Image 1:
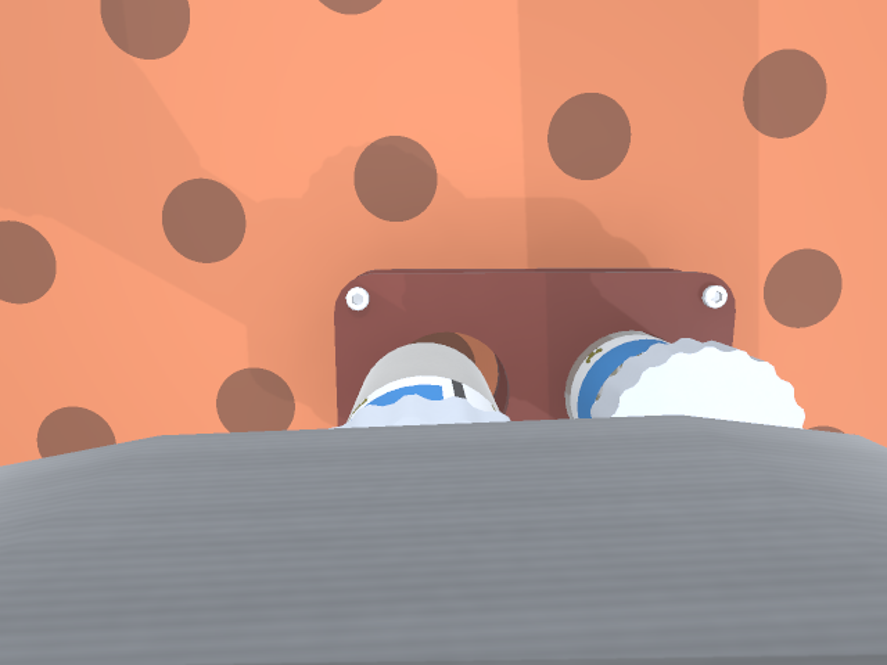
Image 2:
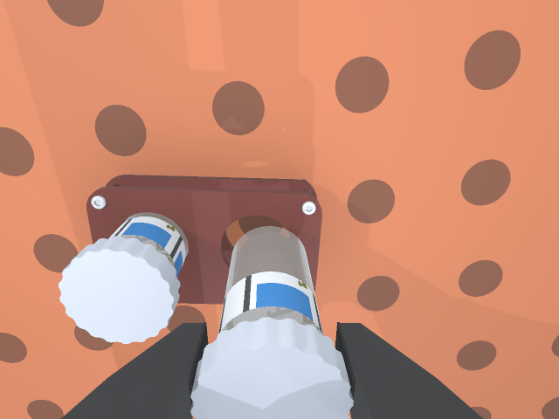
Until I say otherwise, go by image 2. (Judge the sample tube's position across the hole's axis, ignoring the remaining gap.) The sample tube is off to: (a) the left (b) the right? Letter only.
b
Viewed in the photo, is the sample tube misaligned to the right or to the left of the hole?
Right
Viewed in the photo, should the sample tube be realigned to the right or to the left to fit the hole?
Left
